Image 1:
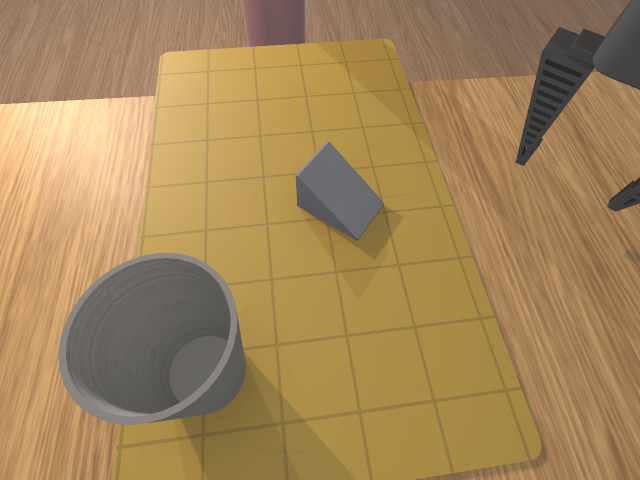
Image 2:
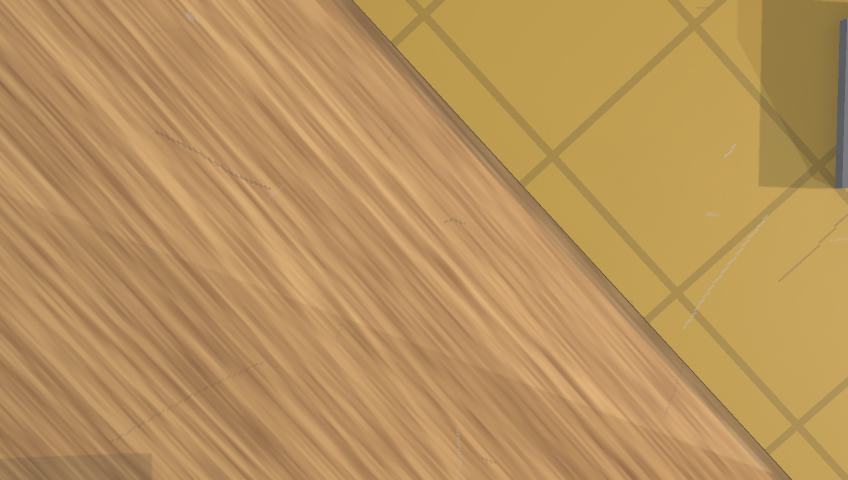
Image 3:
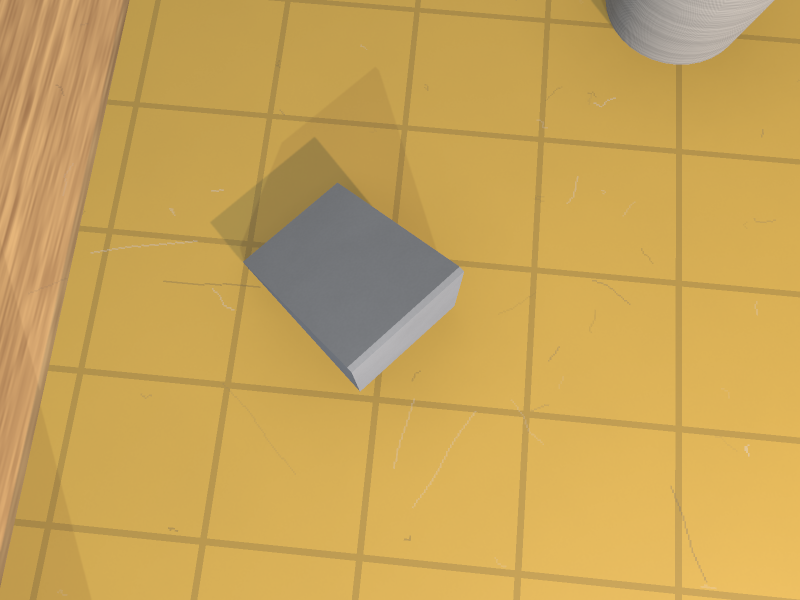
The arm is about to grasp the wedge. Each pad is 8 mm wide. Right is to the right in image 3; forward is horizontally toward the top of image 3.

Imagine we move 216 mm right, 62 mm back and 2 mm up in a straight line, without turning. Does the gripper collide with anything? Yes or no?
No
